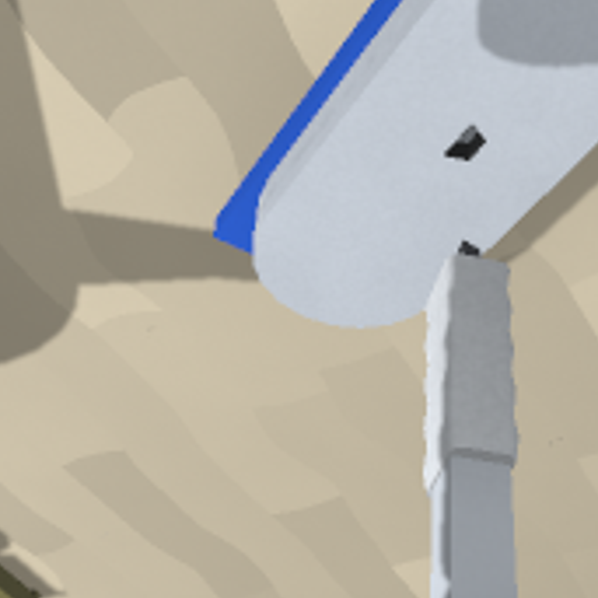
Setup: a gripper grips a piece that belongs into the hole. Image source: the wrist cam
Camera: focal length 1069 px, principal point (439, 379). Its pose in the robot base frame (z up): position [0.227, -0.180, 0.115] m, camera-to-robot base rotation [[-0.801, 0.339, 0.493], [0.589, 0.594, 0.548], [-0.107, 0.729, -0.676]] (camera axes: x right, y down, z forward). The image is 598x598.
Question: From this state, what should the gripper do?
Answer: Turn the piece 19° clockwise, as seen from its back end. Move the piece 1.3 mm nearer to the camera. Then guide it straight in.
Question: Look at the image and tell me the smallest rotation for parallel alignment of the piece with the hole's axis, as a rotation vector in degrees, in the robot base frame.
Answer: [0, 0, 0]
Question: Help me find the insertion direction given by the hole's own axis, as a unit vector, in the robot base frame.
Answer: [0.04, -0.12, -0.99]
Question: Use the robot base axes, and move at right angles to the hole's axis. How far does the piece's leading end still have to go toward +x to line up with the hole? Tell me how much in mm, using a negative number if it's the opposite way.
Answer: -1.1
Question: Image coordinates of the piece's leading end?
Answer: (466, 255)
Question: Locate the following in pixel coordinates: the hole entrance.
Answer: (467, 145)
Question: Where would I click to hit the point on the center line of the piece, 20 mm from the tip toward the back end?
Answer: (469, 402)
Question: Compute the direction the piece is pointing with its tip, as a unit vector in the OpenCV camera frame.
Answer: [0.00, -0.79, 0.62]
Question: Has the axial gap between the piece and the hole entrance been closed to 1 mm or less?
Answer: No
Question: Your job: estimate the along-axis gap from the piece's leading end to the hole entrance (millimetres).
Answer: 16.9
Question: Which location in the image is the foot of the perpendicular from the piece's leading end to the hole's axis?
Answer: (470, 247)
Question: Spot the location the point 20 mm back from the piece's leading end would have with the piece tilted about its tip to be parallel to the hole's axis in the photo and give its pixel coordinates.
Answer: (469, 401)
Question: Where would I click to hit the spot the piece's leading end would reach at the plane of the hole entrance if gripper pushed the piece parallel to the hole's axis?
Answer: (463, 154)
